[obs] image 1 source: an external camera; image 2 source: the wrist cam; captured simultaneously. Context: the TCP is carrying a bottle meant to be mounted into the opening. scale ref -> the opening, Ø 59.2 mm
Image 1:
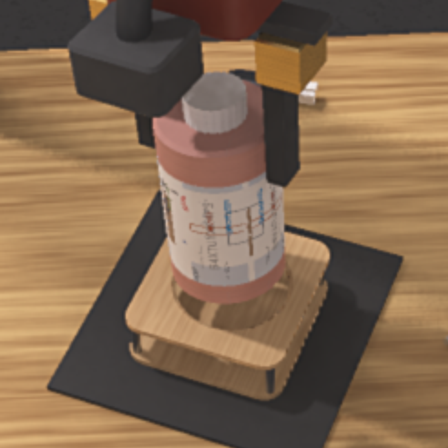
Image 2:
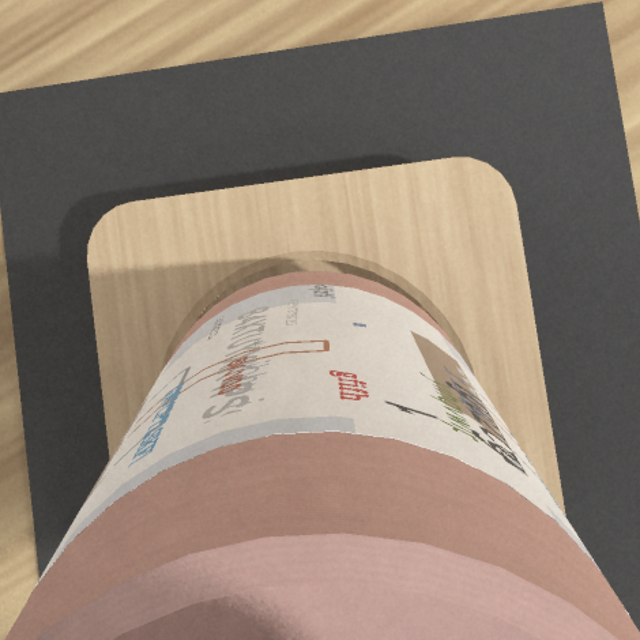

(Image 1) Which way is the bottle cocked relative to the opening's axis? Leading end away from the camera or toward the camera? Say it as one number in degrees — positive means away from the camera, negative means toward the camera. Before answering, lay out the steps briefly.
Leading end at (228, 266)
50 mm back along its center line: (222, 189)
If it were straight, that would be at (226, 196)
The difference has a component of 7.6 px away from the camera
At about 1.53 px/mm, that's 7.6 / 1.53 = 5.0 mm
Its rear end leans asin(5.0 / 50) = 6° that way, so its leading end points toward the camera
Final answer: -6
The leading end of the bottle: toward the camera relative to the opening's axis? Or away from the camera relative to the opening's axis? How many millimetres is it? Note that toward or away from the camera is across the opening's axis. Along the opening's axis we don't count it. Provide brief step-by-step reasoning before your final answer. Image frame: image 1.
Image 1: leading end at (228, 266), opening at (232, 282)
Image 2: leading end at (316, 432), opening at (315, 415)
Let g be the gap along the axis, d the offset away from image 1's camera, and s the offset to the right in image 1
s ≈ -1.5 mm
In image 1 it looks 8.3 mm out along the axis: 0.65 g + 0.76 d = 8.3
In image 2 it looks 0.9 mm across the axis (right is positive): 0.71 d - 0.7 s = 0.9
Solving: g = 13.0 mm, d = -0.2 mm
Final answer: Toward, 0.2 mm
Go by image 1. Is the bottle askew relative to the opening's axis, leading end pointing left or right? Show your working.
Leading end at (228, 266)
50 mm back along its center line: (222, 189)
If it were straight, that would be at (226, 196)
The difference has a component of 4.2 px left
At about 2.09 px/mm, that's 4.2 / 2.09 = 2.0 mm
Its rear end leans asin(2.0 / 50) = 2° that way, so its leading end points right
Final answer: Right
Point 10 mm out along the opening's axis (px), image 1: (231, 269)
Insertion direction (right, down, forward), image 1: [0.03, 0.52, 0.86]
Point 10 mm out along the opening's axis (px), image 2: (310, 432)
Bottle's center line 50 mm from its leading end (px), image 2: (319, 599)
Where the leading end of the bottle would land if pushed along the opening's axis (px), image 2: (321, 410)
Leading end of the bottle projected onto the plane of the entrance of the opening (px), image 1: (229, 283)
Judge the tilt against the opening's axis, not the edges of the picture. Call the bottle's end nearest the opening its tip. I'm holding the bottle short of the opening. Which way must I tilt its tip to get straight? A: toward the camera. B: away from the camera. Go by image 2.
B
